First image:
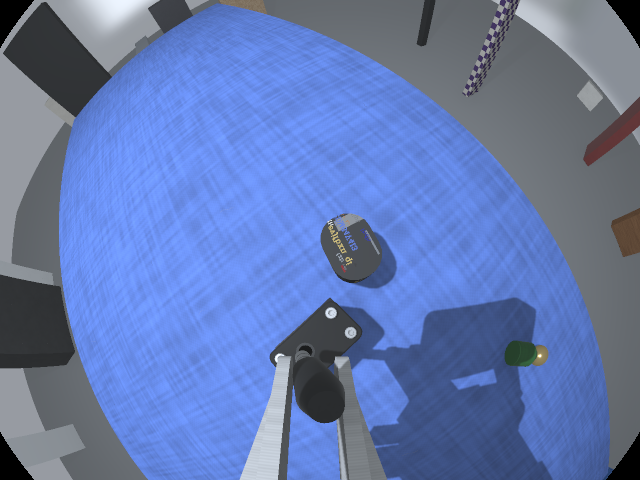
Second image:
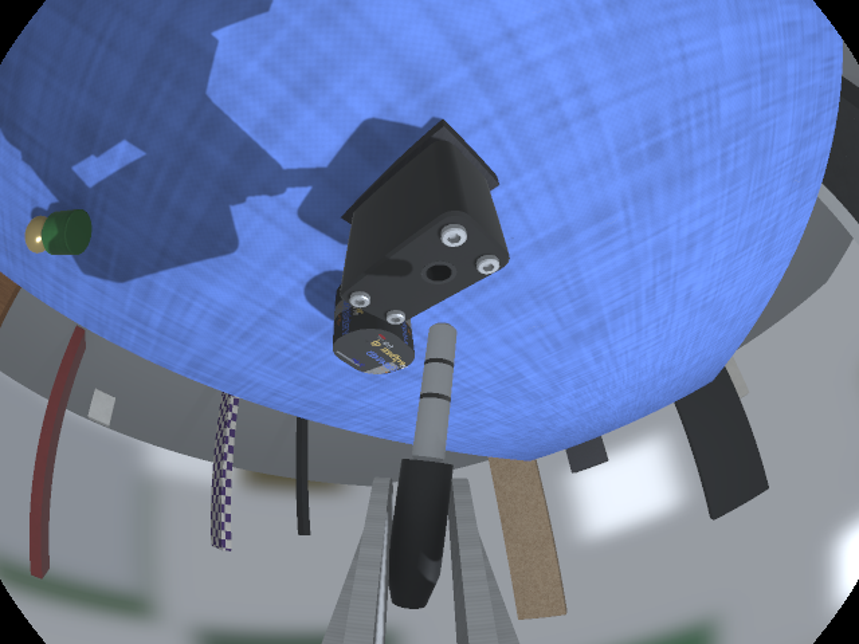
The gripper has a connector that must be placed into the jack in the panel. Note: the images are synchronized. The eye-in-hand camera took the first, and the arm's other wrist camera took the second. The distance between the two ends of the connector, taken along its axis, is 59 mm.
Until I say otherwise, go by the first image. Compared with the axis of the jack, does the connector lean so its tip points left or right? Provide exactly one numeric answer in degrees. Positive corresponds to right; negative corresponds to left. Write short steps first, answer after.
Tip at (302, 357)
50 mm back along its center line: (318, 392)
If it were straight, that would be at (279, 397)
The difference has a component of 39.0 px right
At about 4.77 px/mm, that's 39.0 / 4.77 = 8.2 mm
Its rear end leans asin(8.2 / 50) = 9° that way, so its tip points left
Final answer: -9
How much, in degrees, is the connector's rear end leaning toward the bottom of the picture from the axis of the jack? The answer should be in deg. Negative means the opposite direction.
-1
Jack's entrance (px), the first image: (305, 351)
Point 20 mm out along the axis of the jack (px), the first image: (301, 359)
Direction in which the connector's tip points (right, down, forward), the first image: [-0.14, 0.34, 0.93]
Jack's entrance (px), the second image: (438, 273)
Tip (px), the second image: (443, 327)
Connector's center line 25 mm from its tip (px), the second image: (430, 438)
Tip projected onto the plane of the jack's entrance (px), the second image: (438, 273)
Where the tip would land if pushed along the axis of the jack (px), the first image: (305, 351)
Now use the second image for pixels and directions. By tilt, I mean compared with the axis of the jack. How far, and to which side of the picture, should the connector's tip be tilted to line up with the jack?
10° to the left
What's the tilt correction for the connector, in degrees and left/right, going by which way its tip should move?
10° left
